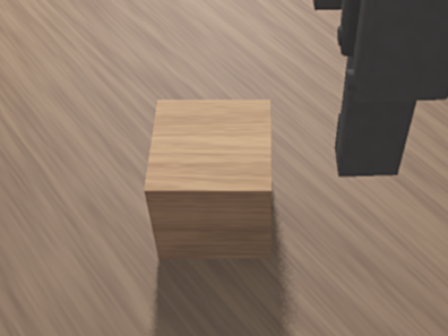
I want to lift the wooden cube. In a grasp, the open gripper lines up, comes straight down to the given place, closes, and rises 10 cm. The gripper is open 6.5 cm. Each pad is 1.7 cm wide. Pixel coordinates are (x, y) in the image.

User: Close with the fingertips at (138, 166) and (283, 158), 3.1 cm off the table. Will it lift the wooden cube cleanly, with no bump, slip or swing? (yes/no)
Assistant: yes
